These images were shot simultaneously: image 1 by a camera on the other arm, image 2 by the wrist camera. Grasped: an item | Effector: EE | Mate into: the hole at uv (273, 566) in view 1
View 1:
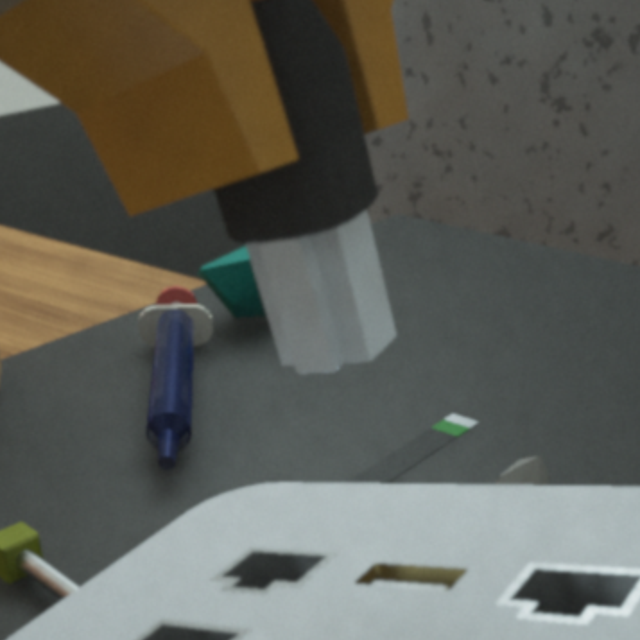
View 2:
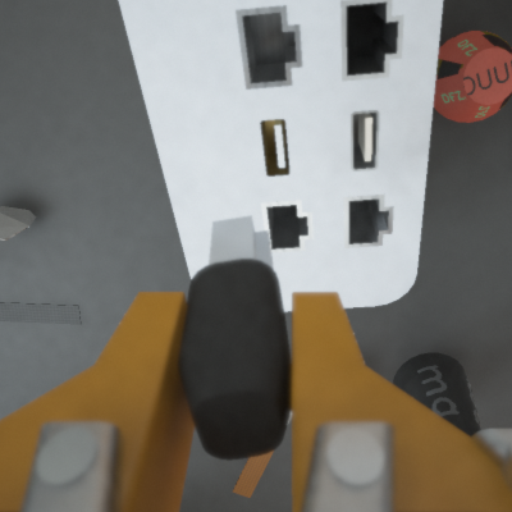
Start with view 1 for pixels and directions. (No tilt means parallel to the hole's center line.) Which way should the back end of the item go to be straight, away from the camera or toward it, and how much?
Away from the camera, 5.9 degrees.
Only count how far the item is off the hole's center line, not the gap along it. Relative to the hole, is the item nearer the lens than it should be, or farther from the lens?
Nearer
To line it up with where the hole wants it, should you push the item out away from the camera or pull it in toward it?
Push out
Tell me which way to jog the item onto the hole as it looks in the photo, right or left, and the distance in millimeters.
Left, 14.0 millimeters
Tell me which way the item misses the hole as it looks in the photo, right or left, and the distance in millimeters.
Right, 14.0 millimeters
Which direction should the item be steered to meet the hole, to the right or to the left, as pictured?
It should be steered to the left.
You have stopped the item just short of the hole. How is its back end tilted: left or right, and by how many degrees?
Left, 2.1°
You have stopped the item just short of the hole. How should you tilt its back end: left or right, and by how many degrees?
Right, 2.1°
